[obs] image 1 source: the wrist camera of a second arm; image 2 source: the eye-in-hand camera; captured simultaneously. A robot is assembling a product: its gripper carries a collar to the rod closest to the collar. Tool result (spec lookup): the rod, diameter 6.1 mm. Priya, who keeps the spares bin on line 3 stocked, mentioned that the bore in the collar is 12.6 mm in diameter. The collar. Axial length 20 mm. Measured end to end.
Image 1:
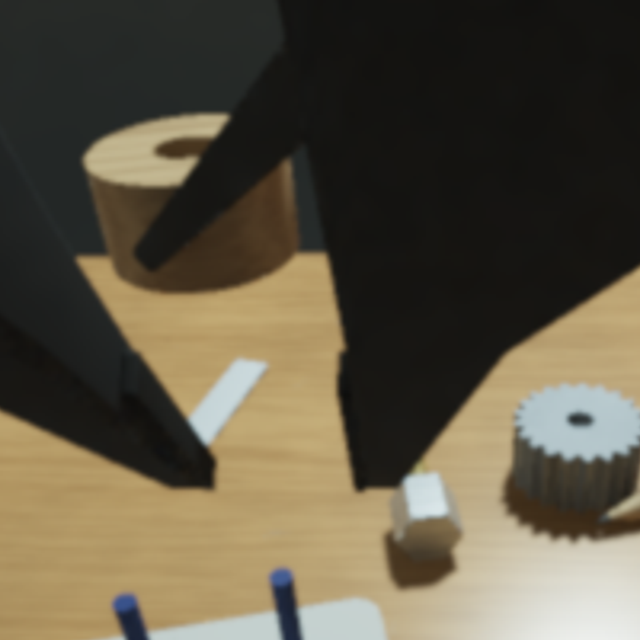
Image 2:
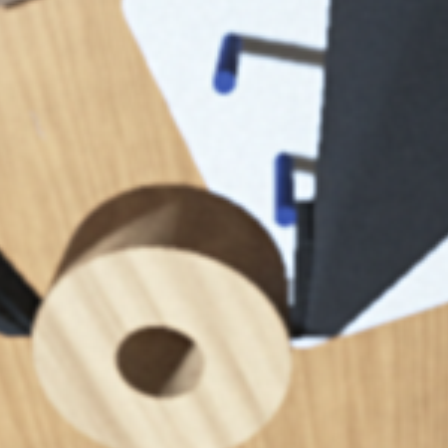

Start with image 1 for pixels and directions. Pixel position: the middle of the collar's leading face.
[206, 251]
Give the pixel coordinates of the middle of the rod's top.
[281, 576]
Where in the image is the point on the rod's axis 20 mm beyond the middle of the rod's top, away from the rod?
[270, 517]
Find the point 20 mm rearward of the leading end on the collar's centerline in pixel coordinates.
[187, 147]
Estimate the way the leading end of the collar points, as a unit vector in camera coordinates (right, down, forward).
[0.05, 0.77, 0.64]
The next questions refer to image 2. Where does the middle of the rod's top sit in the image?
[224, 83]
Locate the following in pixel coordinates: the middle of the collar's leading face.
[174, 287]
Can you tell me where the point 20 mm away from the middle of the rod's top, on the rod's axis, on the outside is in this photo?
[219, 111]
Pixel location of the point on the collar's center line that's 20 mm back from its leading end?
[160, 362]
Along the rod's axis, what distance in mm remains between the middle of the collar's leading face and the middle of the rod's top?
86.2 mm
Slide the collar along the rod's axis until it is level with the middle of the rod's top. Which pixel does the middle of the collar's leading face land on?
[211, 102]
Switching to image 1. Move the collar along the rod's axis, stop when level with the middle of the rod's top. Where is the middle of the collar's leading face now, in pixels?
[266, 565]
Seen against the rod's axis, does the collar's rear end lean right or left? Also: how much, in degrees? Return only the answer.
0°
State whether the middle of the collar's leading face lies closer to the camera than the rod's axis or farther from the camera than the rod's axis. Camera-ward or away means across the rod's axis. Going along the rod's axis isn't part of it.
Farther
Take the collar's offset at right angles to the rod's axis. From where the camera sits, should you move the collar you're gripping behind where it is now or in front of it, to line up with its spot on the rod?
In front
